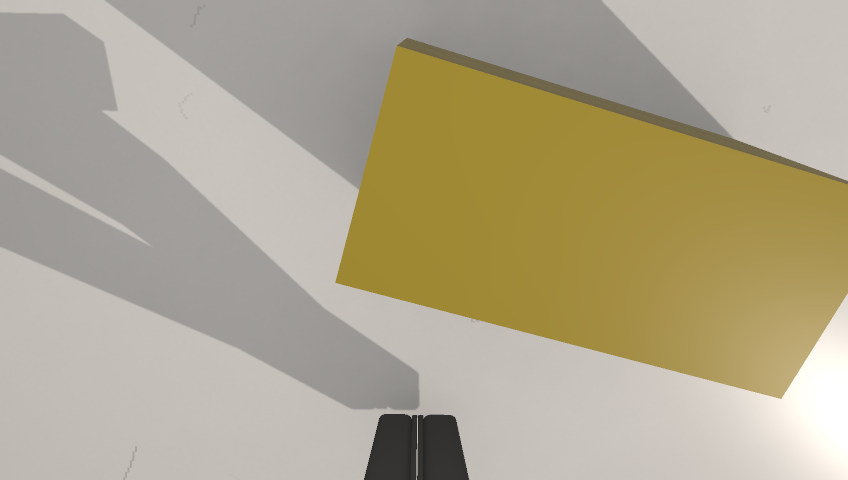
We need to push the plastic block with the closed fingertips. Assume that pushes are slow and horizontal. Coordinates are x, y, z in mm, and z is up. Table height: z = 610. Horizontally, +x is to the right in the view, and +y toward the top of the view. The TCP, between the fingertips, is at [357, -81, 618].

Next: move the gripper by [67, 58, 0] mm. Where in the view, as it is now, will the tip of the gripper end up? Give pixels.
[783, 177]

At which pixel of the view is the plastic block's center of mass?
[572, 197]

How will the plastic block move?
It slides, and turns counterclockwise by about 40° (seen from above).
